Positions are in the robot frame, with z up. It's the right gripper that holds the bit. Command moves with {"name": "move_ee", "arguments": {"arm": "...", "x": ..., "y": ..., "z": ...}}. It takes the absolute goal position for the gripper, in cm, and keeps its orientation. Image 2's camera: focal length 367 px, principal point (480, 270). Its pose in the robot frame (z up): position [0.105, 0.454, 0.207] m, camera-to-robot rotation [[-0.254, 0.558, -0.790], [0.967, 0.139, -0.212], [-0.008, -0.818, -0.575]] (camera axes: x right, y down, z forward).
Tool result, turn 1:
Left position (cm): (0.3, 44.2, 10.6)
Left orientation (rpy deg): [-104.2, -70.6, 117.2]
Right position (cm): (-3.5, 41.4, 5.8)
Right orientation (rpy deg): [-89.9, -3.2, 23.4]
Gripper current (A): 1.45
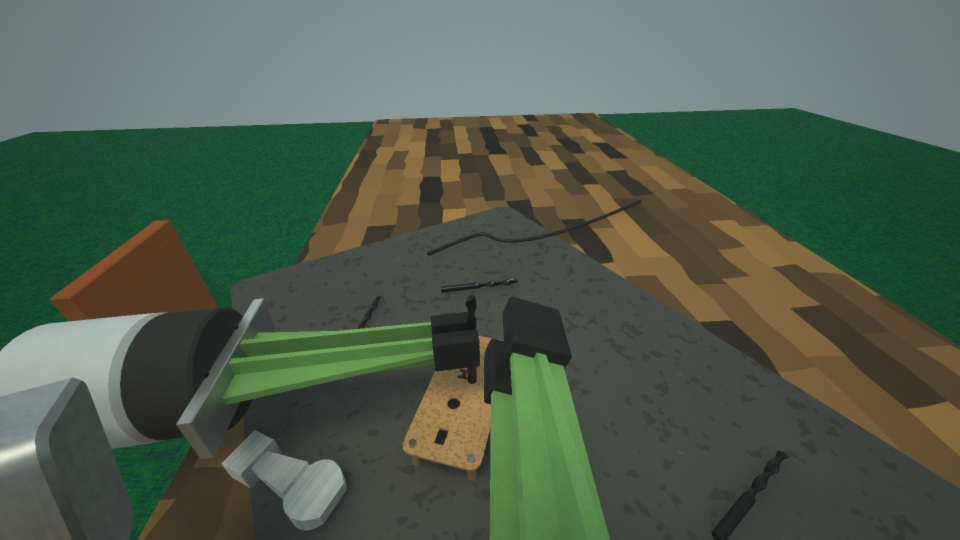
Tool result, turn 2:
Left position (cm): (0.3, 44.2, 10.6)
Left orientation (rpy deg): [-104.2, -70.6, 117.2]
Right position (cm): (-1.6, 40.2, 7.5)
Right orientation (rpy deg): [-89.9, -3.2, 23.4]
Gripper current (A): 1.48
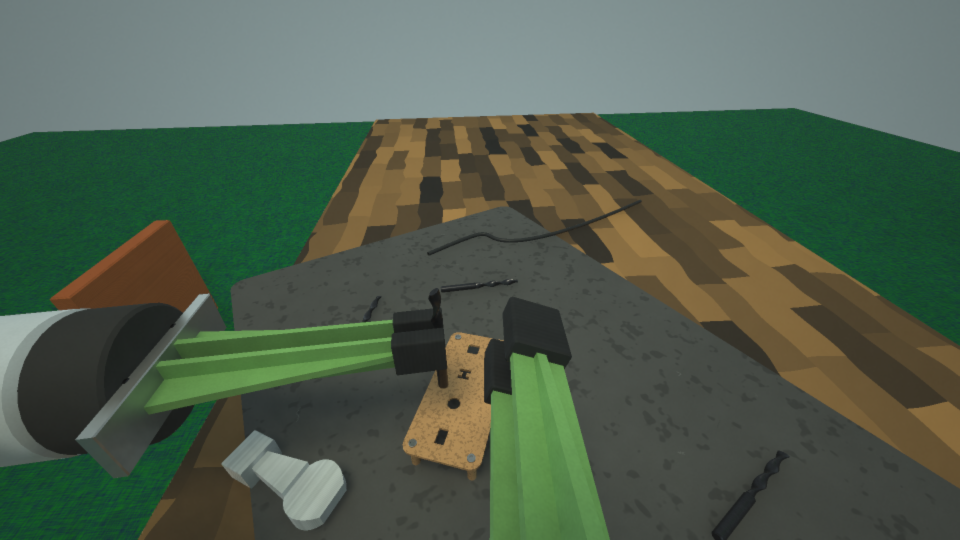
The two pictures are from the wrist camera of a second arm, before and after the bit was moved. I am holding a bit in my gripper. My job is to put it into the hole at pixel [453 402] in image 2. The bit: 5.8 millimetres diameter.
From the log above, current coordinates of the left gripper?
(0.3, 44.2, 10.6)

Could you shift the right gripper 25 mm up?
{"name": "move_ee", "arguments": {"arm": "right", "x": -1.6, "y": 40.2, "z": 10.0}}
